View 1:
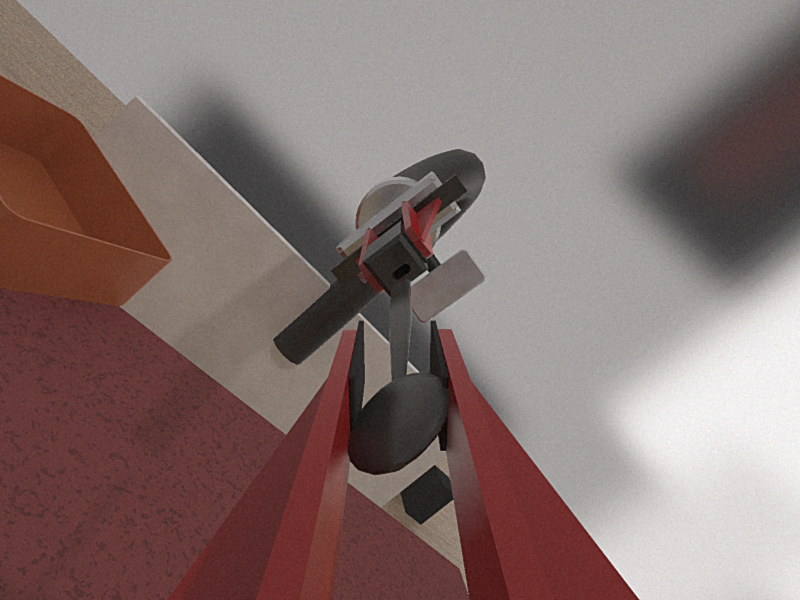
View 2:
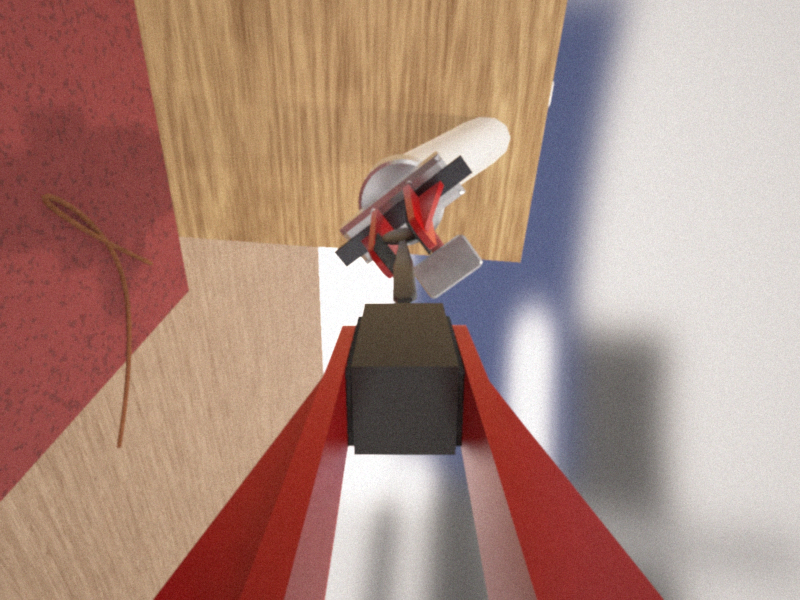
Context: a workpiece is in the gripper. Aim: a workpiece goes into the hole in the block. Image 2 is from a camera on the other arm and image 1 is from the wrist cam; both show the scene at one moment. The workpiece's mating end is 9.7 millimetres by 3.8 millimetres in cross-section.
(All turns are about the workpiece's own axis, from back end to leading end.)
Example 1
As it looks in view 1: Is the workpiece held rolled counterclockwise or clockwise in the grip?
Counterclockwise
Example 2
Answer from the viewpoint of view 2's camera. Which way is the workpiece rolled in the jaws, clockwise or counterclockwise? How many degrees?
Clockwise, 28 deg
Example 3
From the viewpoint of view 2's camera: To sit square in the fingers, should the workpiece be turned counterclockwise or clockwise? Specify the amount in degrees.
Counterclockwise, 28 deg
